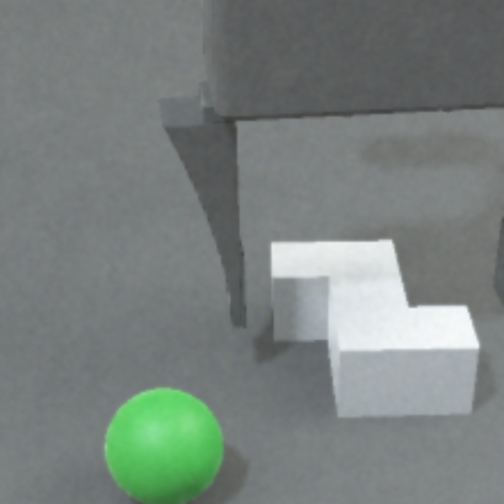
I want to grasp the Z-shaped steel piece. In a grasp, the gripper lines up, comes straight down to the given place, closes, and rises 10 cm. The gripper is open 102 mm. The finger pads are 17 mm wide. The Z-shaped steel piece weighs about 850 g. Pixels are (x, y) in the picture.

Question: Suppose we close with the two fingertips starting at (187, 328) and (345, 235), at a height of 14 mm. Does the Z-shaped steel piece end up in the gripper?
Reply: No.
